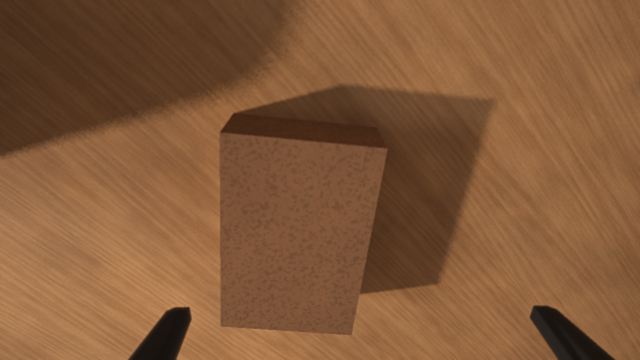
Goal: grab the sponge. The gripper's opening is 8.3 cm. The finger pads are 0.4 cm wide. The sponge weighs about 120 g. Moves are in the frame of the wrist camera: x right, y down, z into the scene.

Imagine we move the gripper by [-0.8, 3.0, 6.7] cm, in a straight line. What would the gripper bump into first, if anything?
Nothing

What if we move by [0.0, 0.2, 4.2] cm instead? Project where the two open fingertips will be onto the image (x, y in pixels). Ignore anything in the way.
[231, 275] and [464, 274]

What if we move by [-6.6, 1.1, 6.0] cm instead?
[77, 288] and [284, 287]
